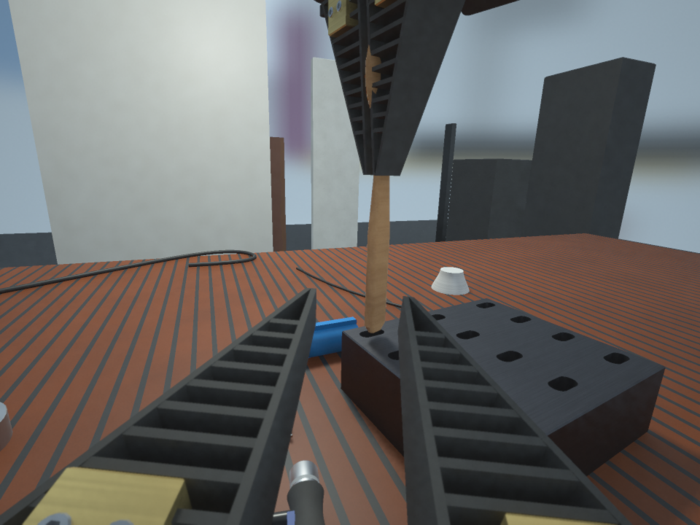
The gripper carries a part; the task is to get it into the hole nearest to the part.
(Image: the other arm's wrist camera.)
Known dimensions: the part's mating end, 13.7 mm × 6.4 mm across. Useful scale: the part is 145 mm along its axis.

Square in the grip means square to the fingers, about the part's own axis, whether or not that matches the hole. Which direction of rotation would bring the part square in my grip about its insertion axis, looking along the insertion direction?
Clockwise
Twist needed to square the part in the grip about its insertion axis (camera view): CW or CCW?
CW
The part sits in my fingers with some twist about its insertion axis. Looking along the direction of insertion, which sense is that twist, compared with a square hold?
Counterclockwise
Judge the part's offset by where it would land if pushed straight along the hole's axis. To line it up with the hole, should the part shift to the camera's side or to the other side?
the other side
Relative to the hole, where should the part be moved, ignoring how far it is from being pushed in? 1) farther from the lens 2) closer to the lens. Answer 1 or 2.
1
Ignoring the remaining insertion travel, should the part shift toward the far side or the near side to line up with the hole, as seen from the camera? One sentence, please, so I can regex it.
It should shift toward the far side.
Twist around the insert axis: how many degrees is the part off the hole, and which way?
16°, counterclockwise
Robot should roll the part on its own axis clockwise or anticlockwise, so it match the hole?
clockwise
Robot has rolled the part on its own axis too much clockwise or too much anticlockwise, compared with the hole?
anticlockwise
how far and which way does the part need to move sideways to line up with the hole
1.3 mm left
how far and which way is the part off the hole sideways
1.3 mm right
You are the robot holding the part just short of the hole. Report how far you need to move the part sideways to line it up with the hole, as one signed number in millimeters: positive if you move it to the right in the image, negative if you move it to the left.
-1.3 mm
